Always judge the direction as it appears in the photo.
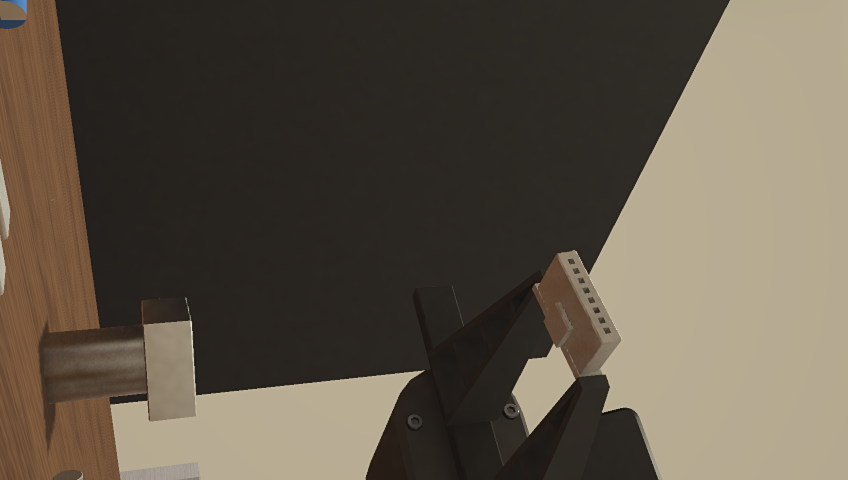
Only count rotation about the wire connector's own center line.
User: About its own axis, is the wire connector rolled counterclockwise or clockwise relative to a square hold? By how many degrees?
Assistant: 7 deg counterclockwise
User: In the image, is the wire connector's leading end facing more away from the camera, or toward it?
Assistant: Toward
